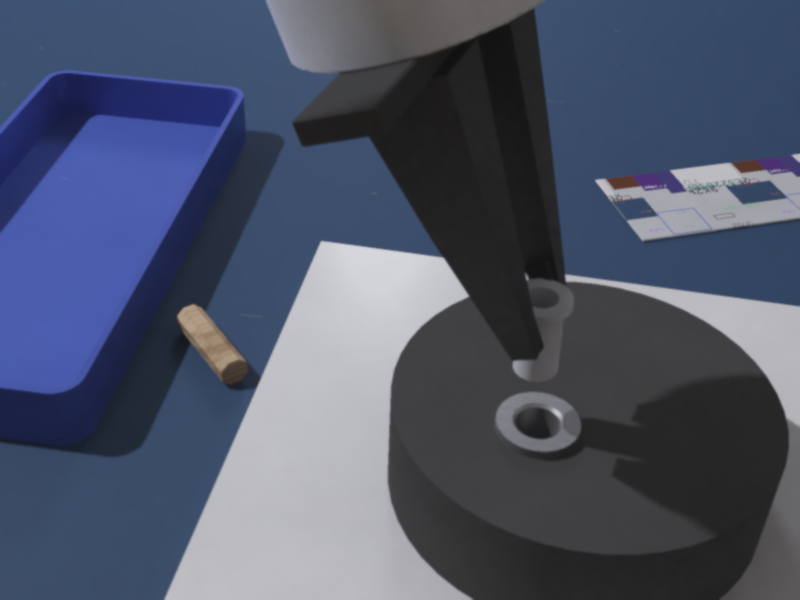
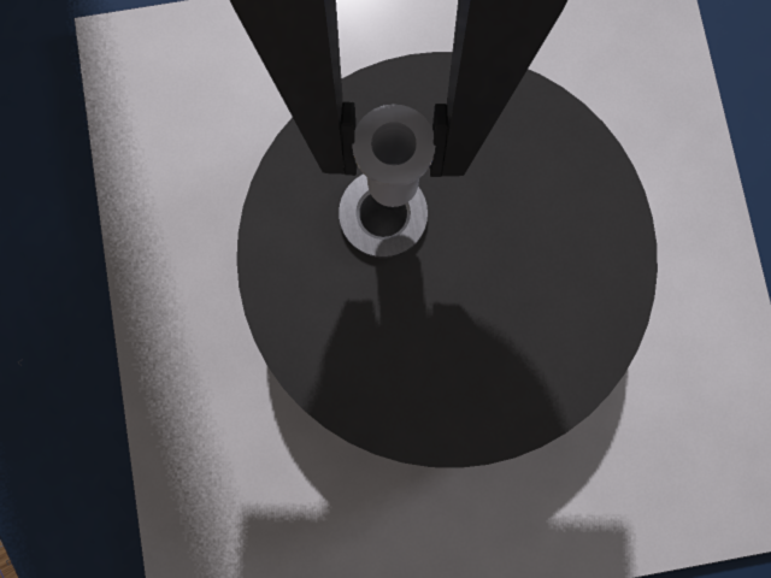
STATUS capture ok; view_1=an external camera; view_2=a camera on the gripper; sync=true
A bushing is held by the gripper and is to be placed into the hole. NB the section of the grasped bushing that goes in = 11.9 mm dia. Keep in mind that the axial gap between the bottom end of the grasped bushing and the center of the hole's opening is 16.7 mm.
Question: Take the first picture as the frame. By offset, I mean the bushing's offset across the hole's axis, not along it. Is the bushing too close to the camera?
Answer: No.

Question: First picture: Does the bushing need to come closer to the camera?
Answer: Yes.

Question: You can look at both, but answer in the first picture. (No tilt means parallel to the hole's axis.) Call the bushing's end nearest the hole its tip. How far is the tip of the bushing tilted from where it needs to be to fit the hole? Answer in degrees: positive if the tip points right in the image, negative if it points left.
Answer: +2°

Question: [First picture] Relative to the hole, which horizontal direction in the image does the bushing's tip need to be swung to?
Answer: Left

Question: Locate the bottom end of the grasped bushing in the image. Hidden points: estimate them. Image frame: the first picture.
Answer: [535, 366]

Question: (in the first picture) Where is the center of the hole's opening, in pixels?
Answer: [538, 420]

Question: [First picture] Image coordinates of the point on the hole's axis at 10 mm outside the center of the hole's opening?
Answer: [542, 393]

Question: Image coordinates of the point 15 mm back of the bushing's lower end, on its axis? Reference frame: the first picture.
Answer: [539, 323]

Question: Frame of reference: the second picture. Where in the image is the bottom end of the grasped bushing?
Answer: [393, 182]

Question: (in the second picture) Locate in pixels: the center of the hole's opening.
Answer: [383, 212]

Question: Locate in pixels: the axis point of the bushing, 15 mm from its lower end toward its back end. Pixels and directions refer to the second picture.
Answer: [393, 159]

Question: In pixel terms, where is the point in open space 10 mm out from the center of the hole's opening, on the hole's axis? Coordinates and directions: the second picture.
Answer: [383, 203]

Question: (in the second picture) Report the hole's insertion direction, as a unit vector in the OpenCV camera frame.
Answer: [-0.01, 0.10, 0.99]

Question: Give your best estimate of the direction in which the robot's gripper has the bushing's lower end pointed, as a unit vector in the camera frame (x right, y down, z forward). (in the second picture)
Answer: [0.01, 0.14, 0.99]

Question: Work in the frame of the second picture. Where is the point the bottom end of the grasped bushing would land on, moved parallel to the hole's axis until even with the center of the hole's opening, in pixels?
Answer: [391, 200]

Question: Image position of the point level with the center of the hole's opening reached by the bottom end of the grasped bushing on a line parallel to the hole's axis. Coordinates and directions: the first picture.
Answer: [528, 412]
